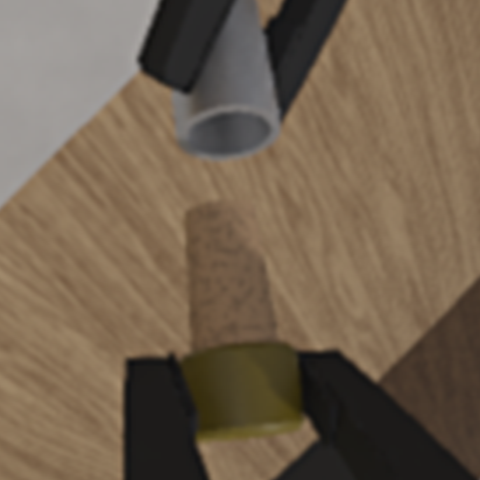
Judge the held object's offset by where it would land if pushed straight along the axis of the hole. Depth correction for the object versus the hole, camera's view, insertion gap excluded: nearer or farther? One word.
nearer
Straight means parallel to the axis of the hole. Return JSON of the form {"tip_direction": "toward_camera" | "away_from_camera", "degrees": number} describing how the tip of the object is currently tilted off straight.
{"tip_direction": "toward_camera", "degrees": 8}
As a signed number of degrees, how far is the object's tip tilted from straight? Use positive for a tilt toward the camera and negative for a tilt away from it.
+8°
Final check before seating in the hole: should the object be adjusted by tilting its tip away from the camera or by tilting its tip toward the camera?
It should be adjusted by tilting its tip 8° away from the camera.
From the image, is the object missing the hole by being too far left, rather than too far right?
Yes
